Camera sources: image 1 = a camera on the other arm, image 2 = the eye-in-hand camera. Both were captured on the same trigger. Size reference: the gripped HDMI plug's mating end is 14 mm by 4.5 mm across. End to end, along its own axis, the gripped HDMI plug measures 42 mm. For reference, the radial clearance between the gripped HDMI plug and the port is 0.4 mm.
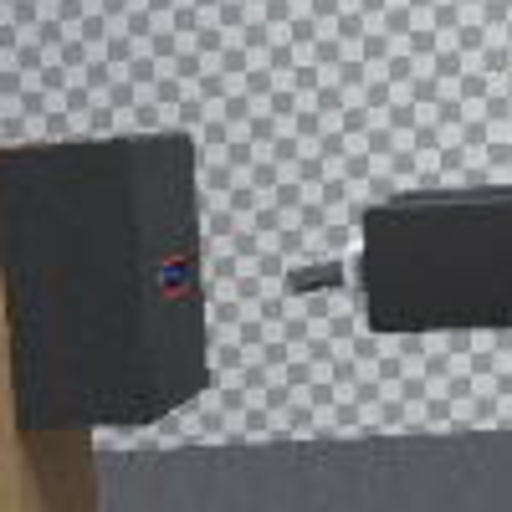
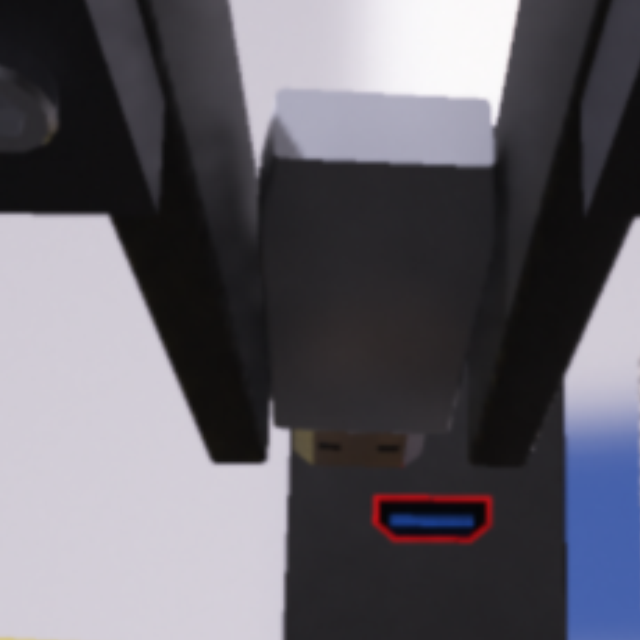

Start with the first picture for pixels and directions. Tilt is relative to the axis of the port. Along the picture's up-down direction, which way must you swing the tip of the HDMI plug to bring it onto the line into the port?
Upward
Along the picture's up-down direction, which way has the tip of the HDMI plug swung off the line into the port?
Downward
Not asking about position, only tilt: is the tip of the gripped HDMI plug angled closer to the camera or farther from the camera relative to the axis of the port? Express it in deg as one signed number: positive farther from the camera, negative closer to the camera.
-2
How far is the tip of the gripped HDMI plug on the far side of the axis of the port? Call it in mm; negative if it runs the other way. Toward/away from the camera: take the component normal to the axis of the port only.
-10
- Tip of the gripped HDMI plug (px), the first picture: [296, 278]
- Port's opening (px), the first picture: [175, 275]
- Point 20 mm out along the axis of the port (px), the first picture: [284, 270]
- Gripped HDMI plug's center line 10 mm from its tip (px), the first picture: [355, 266]
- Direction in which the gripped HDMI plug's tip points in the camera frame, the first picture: [-0.91, 0.15, 0.38]
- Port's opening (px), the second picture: [432, 518]
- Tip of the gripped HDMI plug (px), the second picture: [357, 449]
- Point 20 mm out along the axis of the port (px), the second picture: [444, 462]
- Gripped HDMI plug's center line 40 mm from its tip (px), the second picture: [381, 155]
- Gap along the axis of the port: 24 mm
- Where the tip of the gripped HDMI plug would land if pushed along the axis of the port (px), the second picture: [358, 519]
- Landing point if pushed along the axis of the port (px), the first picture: [158, 284]
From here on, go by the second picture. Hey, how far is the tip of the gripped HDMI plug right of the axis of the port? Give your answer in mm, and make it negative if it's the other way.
-10
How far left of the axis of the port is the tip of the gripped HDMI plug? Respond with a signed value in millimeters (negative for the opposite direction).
10
